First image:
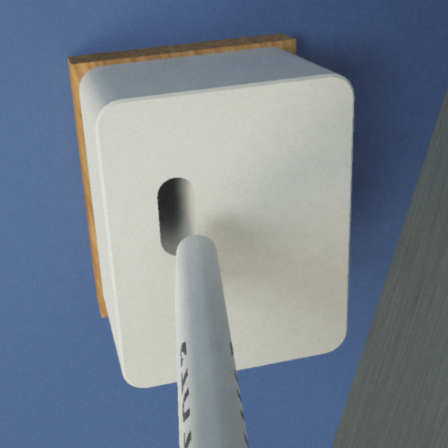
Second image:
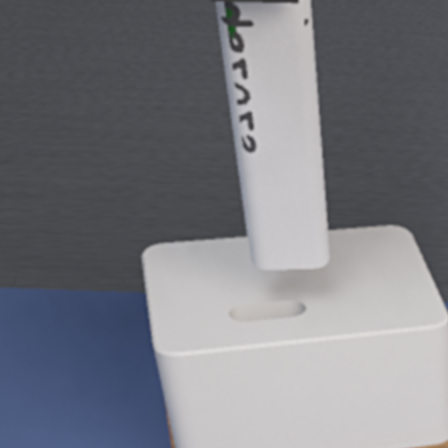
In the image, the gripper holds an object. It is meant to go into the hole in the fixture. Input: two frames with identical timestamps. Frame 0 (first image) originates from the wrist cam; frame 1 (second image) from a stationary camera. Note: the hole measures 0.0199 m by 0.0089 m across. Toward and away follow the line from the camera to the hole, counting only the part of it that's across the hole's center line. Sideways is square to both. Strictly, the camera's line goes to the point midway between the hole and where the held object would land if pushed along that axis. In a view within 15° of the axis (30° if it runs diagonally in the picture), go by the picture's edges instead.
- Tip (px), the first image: [195, 275]
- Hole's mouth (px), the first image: [177, 217]
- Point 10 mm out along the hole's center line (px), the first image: [187, 235]
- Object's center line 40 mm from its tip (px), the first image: [207, 399]
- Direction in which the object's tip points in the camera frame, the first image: [0.01, -0.35, 0.94]
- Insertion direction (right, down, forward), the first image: [-0.20, -0.33, 0.92]
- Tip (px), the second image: [290, 258]
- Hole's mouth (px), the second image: [267, 310]
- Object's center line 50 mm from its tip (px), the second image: [272, 85]
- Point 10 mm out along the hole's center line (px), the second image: [263, 277]
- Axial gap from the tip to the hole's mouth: 15 mm
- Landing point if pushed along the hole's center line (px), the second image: [296, 307]
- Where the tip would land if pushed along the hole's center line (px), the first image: [180, 246]
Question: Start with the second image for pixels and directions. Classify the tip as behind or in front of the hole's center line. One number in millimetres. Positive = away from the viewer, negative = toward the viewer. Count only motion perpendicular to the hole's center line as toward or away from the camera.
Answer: 1
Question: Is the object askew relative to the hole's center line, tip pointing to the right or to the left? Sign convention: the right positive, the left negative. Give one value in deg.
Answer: -1
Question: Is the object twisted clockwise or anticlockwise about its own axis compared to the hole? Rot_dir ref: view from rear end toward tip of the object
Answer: Clockwise
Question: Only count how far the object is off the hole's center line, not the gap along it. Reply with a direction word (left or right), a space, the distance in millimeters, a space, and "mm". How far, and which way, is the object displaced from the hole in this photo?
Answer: right 7 mm
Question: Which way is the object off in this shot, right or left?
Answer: It's off to the right.
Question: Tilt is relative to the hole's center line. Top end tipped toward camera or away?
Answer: toward
